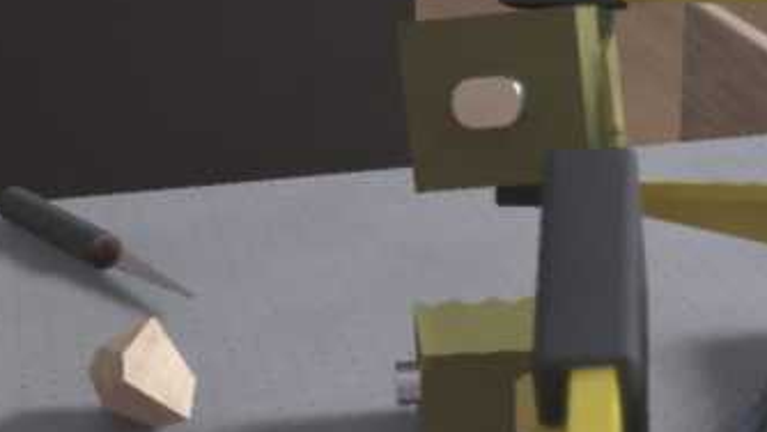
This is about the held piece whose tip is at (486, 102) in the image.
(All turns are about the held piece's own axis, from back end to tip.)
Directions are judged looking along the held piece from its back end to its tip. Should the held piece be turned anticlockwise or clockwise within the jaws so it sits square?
anticlockwise
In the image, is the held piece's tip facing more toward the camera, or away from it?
toward
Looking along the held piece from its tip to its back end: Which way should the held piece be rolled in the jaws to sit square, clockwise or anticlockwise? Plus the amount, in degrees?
clockwise, 6.1°
